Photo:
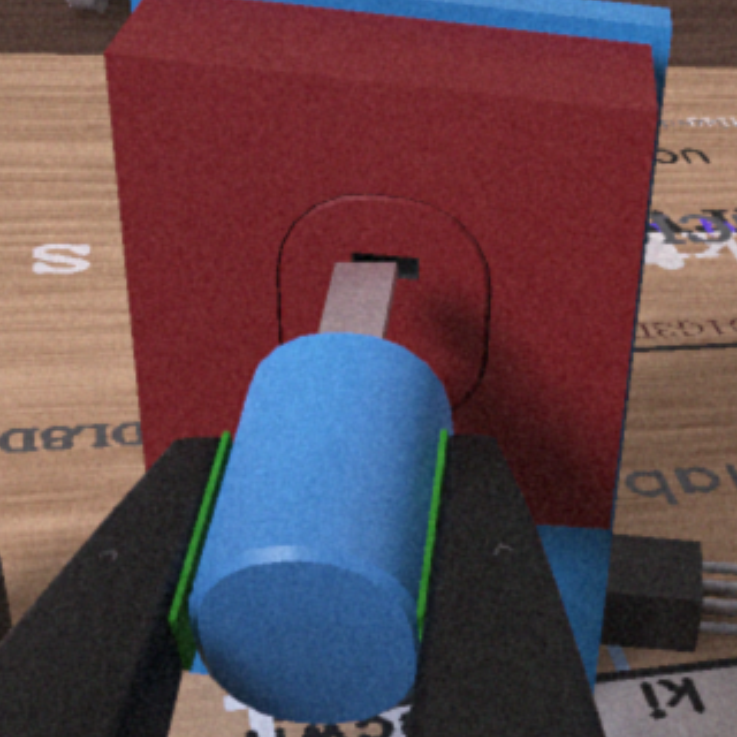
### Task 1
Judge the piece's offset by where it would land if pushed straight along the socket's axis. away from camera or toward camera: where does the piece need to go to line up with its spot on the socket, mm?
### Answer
away from camera, 5.8 mm
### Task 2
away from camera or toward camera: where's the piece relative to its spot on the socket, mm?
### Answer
toward camera, 5.8 mm
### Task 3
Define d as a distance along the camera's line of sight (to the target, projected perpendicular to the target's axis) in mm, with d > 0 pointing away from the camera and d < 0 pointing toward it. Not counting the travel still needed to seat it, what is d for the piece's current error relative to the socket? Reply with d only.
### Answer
-5.8
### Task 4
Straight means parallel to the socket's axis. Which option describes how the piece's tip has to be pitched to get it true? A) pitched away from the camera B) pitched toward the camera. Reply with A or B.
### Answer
A
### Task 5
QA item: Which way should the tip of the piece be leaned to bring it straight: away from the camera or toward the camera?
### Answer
The tip should be leaned 6.5° away from the camera.
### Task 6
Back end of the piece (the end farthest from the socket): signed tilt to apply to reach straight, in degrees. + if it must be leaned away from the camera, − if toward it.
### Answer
-6.5°
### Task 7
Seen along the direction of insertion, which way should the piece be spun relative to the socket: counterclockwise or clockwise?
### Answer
It should be spun clockwise.
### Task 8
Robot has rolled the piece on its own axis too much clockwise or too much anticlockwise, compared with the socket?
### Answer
anticlockwise
